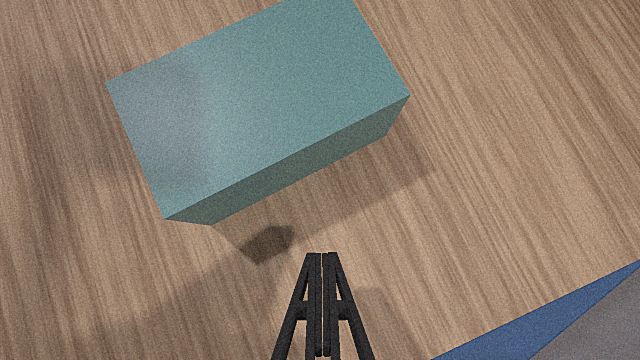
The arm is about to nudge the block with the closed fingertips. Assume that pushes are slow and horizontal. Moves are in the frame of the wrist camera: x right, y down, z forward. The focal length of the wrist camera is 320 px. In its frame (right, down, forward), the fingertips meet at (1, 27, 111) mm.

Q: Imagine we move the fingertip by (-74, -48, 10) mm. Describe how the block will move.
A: It slides, and turns clockwise by about 35° (seen from above).

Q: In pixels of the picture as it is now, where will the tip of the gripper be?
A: (124, 124)

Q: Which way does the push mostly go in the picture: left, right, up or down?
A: left

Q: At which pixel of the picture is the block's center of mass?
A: (267, 113)

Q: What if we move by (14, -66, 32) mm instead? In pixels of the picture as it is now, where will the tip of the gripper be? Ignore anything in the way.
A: (353, 91)

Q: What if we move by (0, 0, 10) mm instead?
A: (321, 251)

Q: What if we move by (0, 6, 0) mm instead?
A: (321, 276)

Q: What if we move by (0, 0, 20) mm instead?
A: (321, 246)

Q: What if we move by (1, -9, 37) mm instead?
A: (323, 219)
